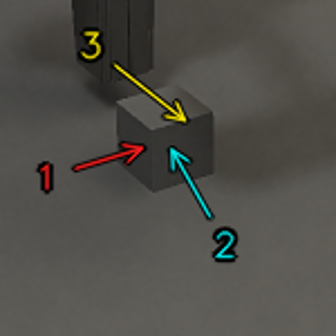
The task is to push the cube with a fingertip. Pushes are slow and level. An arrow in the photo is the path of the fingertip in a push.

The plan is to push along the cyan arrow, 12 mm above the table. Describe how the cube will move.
It slides along with almost no turn.
